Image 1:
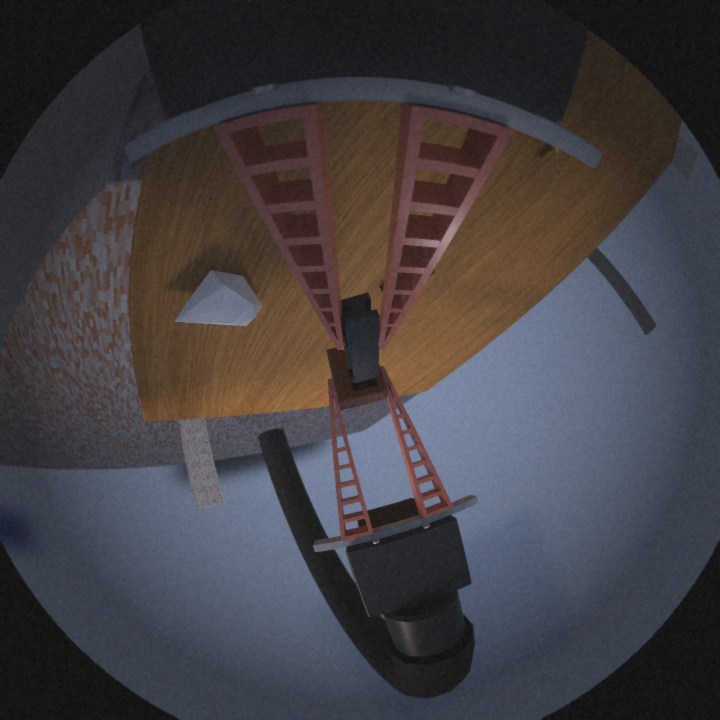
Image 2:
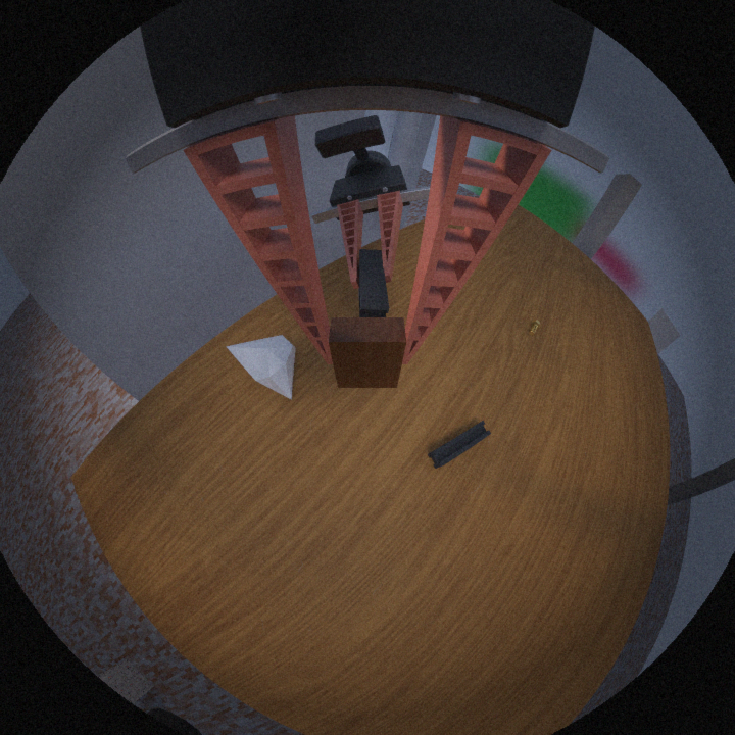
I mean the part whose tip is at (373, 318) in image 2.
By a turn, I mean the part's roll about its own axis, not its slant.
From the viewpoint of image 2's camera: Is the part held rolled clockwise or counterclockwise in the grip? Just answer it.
Clockwise
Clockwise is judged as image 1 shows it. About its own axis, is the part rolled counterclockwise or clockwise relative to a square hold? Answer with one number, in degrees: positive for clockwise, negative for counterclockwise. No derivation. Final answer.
-19
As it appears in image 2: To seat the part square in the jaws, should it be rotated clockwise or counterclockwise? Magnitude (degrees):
Counterclockwise, 19 degrees
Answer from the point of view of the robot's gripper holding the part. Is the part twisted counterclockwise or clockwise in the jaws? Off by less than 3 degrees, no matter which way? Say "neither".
Counterclockwise
